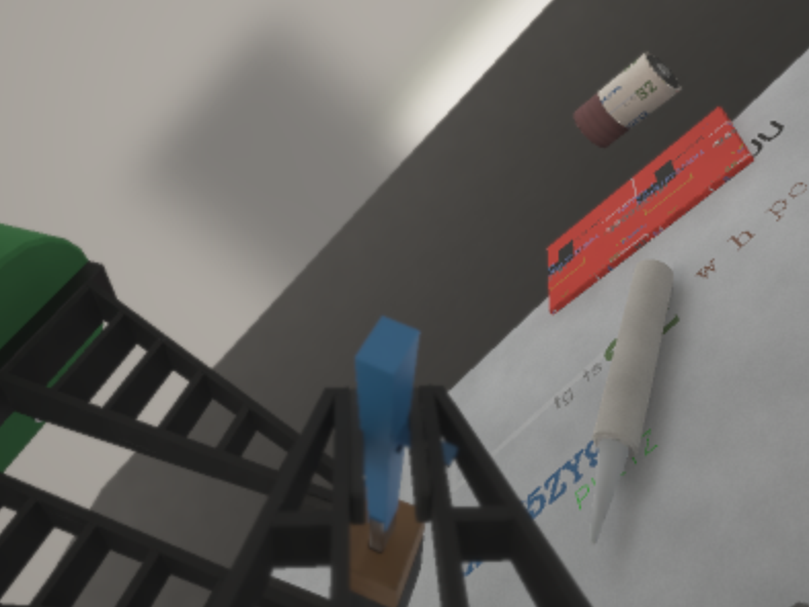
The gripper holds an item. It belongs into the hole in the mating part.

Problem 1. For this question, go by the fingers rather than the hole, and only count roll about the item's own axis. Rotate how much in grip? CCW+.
+29.3°
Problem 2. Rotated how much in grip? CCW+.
-29.3°
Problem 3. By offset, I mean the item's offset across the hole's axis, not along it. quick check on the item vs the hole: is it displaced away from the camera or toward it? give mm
toward the camera, 1.1 mm
